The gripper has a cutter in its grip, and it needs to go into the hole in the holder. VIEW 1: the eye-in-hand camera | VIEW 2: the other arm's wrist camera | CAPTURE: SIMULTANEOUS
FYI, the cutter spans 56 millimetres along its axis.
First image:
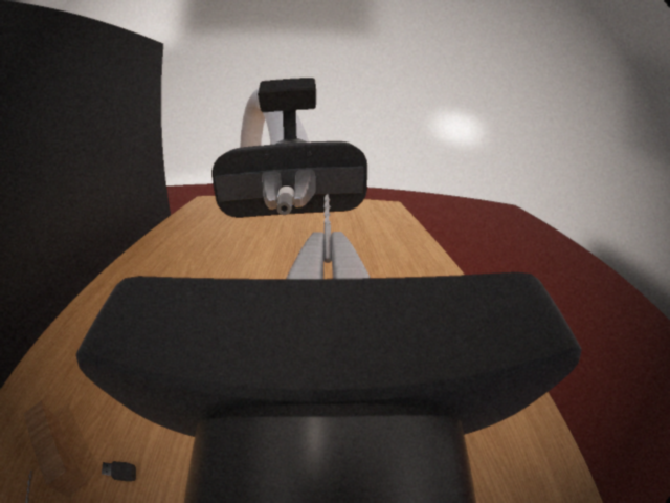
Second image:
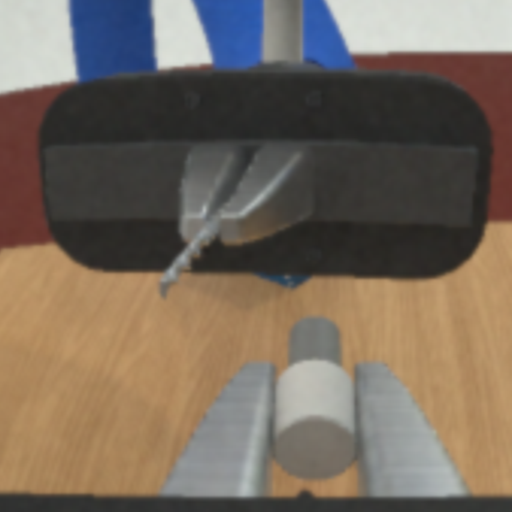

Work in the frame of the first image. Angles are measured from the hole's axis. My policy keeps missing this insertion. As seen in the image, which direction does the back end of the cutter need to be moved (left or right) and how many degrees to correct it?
Right, 4.9 degrees

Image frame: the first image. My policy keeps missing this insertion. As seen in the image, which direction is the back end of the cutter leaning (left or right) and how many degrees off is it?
Left, 4.9 degrees

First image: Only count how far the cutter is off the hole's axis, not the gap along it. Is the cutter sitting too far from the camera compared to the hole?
No

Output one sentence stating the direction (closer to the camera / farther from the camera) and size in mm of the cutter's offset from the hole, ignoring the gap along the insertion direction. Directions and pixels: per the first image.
The cutter is 7 mm closer to the camera.

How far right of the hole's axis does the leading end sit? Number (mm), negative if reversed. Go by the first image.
25

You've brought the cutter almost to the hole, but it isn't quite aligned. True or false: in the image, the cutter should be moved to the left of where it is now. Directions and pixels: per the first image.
True

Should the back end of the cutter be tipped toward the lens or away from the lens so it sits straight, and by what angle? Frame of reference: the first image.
Toward the lens, 8.5°

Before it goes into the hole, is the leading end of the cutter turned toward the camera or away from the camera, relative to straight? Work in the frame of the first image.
toward
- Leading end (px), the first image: (327,196)
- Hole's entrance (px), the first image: (284,208)
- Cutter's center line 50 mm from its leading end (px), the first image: (327,251)
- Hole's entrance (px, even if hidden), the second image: (314,337)
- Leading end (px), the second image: (162,290)
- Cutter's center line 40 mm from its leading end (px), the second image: (213,226)
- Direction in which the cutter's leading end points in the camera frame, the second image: [-0.09, 0.49, -0.87]
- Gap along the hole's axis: 4 mm
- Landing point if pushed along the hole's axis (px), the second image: (159,301)
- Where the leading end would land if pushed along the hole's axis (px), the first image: (326,194)

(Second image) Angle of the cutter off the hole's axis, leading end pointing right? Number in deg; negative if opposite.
-6.6

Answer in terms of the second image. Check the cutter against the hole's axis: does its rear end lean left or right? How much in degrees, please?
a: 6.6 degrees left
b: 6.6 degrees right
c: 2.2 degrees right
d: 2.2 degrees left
b
